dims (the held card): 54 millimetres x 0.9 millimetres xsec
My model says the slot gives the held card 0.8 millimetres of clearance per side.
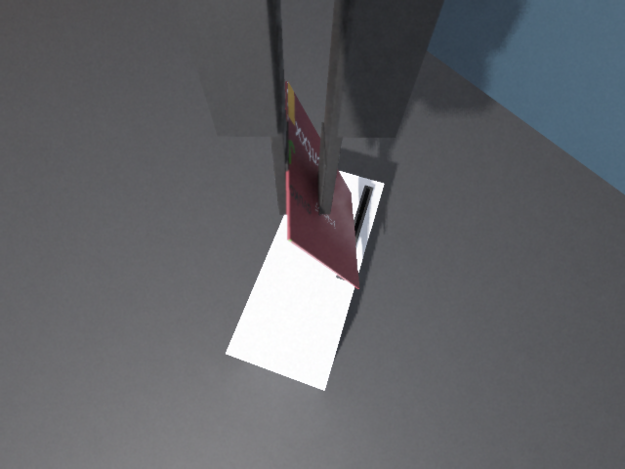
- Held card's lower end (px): [354, 238]
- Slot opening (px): [356, 228]
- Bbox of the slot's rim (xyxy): [340, 187, 370, 273]
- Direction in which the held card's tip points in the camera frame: [0.35, 0.30, 0.89]
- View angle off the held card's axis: 21.8°
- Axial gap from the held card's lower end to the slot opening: 5 mm
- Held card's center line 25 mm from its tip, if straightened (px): [361, 216]
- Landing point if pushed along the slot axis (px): [353, 242]

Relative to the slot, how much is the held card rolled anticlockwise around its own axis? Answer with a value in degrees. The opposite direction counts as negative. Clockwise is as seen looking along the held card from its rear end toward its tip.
19.8

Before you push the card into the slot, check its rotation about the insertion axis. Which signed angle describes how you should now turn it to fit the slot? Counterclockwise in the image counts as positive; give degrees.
-19.8°

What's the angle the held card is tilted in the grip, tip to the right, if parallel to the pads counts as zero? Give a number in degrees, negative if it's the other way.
22.4

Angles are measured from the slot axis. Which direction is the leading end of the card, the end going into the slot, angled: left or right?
right

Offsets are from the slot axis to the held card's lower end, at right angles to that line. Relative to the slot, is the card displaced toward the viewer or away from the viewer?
Toward the viewer

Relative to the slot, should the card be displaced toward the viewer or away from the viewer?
Away from the viewer

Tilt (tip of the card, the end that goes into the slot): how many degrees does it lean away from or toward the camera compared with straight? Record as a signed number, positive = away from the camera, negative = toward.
12.6°
